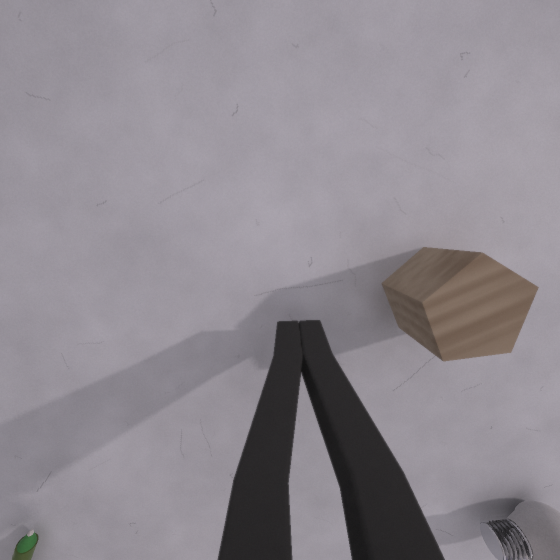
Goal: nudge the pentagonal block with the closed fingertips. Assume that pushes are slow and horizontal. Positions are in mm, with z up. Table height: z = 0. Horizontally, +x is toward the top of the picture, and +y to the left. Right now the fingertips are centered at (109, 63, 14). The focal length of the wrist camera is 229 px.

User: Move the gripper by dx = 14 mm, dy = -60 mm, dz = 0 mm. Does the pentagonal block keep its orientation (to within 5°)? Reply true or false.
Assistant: true

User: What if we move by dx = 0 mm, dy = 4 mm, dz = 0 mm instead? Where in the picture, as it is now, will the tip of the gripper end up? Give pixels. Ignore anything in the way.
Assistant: (289, 332)
